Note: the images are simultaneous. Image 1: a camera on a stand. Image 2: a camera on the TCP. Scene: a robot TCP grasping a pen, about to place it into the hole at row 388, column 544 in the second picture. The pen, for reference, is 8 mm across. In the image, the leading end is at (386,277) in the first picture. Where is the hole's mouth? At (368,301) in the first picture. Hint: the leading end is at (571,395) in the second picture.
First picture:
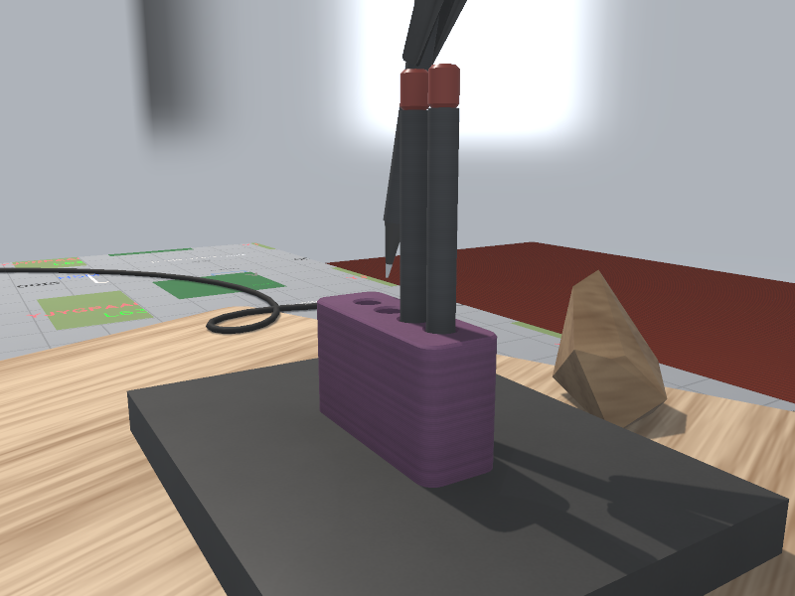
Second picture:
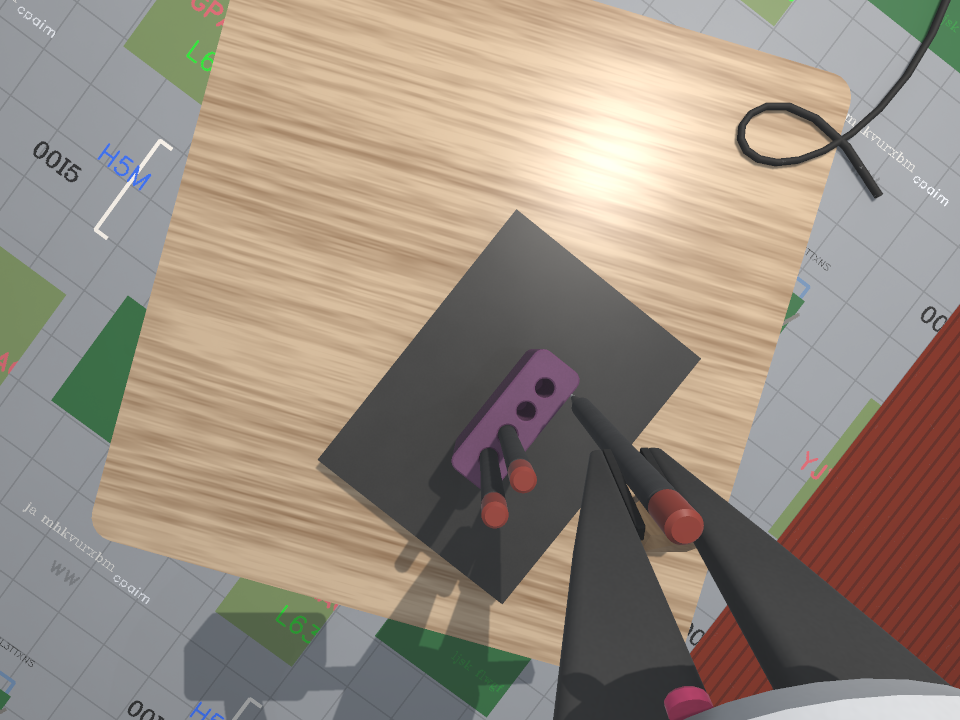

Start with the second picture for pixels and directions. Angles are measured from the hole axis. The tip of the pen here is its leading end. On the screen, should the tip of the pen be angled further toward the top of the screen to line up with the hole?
No

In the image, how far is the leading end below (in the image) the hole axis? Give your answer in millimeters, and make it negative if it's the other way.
+2.4

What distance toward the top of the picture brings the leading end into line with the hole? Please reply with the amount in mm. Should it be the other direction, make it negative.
+2.4
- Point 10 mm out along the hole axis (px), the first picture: (368,270)
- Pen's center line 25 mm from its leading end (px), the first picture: (398,202)
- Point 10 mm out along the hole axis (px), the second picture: (548,390)
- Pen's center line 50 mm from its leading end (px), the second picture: (605,435)
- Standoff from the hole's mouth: 6.1 mm
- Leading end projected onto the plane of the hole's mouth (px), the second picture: (568,393)
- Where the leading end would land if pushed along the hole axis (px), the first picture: (387,295)

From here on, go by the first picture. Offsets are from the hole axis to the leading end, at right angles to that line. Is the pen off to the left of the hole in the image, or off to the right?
It's off to the right.

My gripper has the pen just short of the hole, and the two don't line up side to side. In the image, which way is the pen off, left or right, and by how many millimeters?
Right, 6.1 mm
